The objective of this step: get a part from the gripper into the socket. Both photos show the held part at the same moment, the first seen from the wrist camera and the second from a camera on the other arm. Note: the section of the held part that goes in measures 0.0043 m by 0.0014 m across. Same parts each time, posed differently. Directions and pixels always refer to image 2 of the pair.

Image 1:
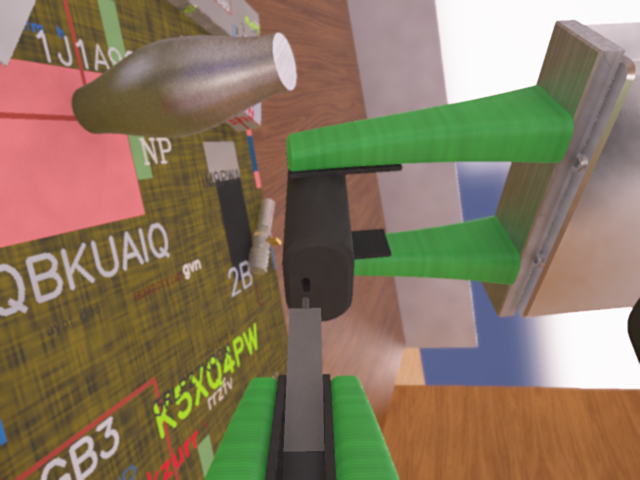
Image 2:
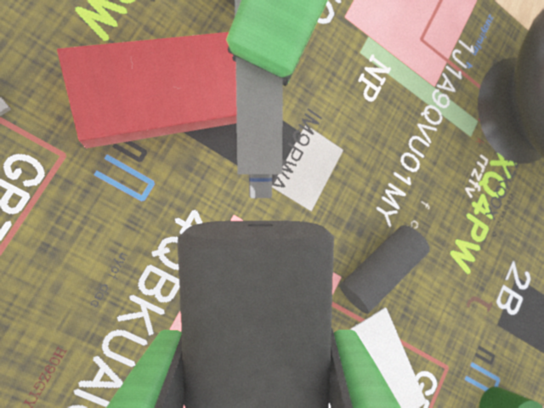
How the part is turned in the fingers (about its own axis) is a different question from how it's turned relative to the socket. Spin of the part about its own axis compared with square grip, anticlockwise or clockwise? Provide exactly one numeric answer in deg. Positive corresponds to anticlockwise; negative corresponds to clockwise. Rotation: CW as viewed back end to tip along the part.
0
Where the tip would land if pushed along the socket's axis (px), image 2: (260, 225)

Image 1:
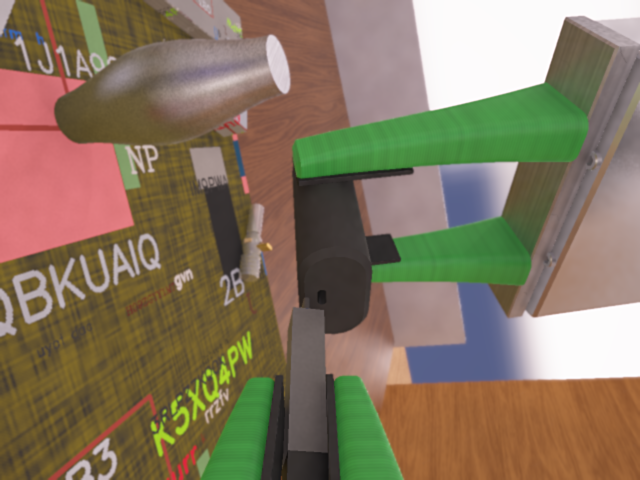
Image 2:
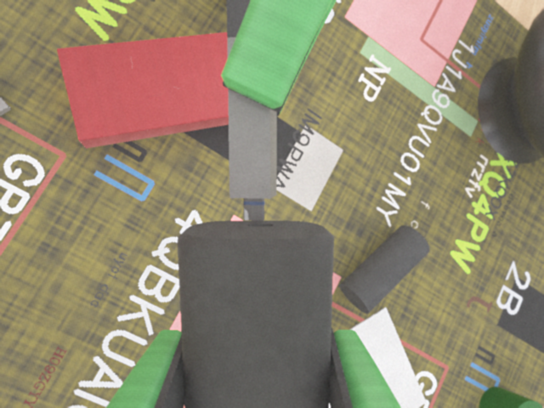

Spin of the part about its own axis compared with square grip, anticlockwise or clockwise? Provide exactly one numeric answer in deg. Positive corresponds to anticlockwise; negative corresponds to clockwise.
-11
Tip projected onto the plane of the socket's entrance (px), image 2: (254, 220)
